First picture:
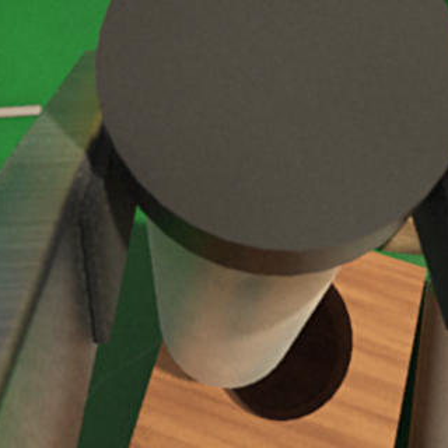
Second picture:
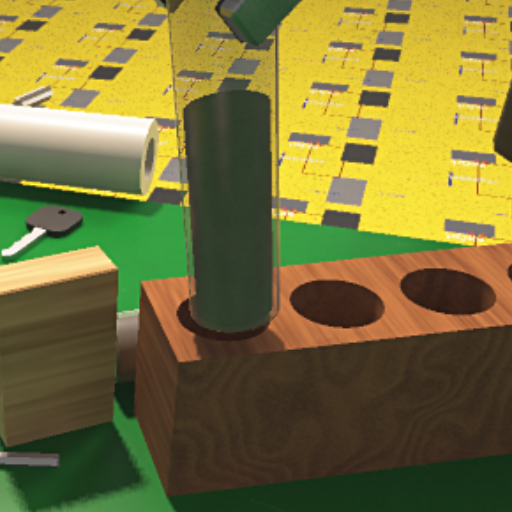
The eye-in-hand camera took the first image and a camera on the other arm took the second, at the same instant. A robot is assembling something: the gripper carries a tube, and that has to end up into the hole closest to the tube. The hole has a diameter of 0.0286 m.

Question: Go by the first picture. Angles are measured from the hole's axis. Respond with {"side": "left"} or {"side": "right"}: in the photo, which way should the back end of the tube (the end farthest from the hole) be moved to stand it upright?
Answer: {"side": "left"}
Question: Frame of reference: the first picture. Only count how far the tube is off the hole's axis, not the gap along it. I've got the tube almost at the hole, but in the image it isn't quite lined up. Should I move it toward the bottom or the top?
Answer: bottom
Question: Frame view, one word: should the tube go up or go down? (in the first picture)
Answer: down
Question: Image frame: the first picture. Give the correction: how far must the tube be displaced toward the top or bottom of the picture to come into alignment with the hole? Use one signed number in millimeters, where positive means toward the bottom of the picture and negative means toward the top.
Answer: +3.8 mm
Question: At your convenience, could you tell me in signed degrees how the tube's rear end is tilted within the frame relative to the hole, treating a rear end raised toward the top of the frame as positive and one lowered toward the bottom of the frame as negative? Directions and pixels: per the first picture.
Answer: +7°
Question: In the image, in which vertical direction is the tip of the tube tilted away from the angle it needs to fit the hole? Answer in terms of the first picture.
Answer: Down
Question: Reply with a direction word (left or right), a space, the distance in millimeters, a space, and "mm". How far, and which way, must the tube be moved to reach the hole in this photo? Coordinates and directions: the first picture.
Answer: right 9.8 mm
